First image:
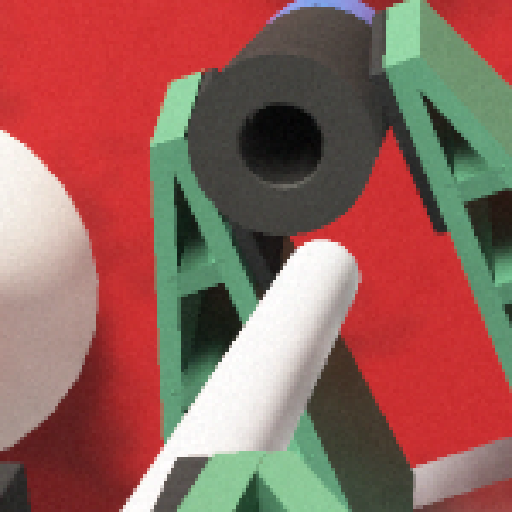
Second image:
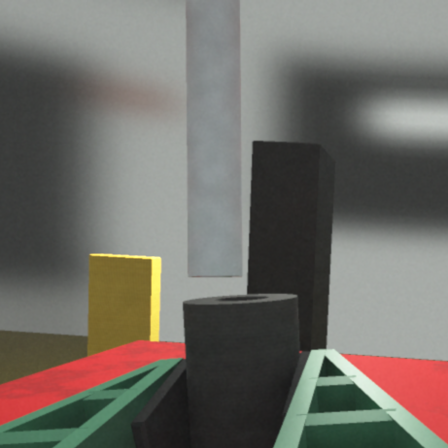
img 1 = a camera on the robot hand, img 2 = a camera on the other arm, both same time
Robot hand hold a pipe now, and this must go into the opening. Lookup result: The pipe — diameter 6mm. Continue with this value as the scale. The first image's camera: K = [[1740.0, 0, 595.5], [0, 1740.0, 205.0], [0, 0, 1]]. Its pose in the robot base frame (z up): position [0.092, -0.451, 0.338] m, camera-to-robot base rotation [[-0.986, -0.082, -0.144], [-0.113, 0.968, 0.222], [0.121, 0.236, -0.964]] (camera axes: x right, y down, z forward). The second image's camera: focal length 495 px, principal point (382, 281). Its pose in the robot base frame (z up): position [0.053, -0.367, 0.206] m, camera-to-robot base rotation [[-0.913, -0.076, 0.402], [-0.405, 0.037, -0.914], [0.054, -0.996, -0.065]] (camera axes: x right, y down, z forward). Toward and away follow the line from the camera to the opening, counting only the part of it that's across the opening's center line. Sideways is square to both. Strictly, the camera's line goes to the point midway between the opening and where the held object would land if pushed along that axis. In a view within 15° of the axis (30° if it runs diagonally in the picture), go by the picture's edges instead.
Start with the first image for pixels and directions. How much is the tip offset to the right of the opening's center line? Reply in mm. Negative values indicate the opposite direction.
7.7
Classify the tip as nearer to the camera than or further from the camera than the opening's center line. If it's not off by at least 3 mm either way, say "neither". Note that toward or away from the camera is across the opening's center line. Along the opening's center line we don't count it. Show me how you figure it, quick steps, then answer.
The first image: tip at (322, 276), opening at (281, 145)
The second image: tip at (215, 276), opening at (241, 298)
Let g be the gap along the axis, d the offset away from the first image's camera, and s the offset to the right in the first image
s ≈ 7.7 mm
In the first image it looks 7.2 mm out along the axis: 0.26 g + 0.96 d - 0.1 s = 7.2
In the second image it looks 2.7 mm out along the axis: 1.0 g - 0.04 d - 0.07 s = 2.7
Solving: g = 3.5 mm, d = 7.3 mm
=> further
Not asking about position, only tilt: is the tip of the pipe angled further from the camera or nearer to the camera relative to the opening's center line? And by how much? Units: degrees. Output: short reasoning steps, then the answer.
If it were straight, the pipe would be seen about 18° from end-on
It's seen about 15° from end-on
Its rear end leans 18 - 15 = 3° nearer to the camera, so its tip points further from the camera
=> 3° further
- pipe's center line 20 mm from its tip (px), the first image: (287, 341)
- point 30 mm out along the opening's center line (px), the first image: (215, 248)
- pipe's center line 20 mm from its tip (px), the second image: (214, 104)
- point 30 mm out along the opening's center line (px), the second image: (230, 76)
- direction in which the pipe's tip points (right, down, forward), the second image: [0.01, 1.00, -0.02]
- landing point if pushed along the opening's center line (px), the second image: (217, 306)
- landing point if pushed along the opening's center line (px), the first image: (327, 264)
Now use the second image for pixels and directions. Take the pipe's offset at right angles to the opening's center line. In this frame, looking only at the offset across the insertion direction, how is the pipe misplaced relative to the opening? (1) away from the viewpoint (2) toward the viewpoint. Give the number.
2
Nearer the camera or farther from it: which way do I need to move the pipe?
Farther from it.
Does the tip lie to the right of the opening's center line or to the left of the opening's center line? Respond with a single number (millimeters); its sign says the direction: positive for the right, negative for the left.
-3.0
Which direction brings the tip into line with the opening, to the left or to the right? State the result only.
right
